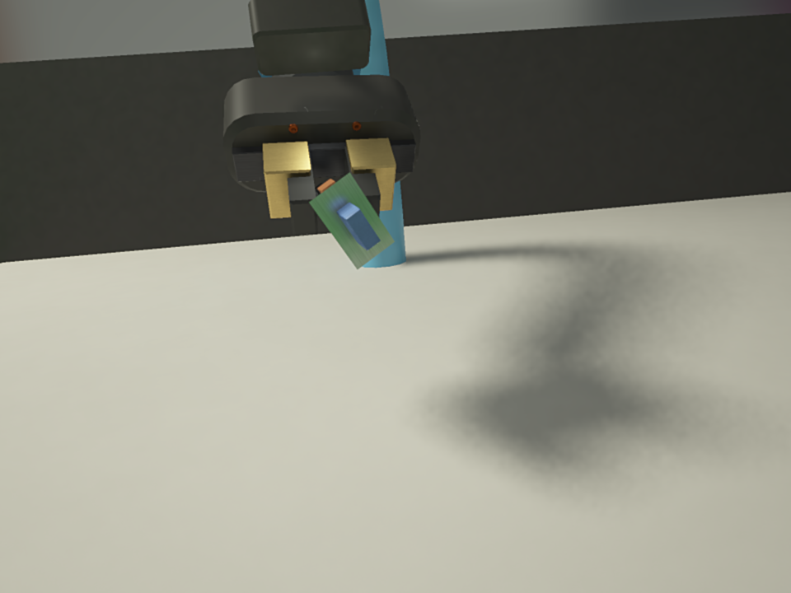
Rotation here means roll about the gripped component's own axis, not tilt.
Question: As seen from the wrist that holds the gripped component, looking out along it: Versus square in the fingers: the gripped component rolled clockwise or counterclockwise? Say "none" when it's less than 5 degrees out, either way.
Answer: clockwise

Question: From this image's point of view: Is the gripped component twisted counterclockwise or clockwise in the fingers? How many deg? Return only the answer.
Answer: 30.6 degrees counterclockwise

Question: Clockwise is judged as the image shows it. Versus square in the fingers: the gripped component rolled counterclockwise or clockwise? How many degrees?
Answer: 30.6 degrees counterclockwise
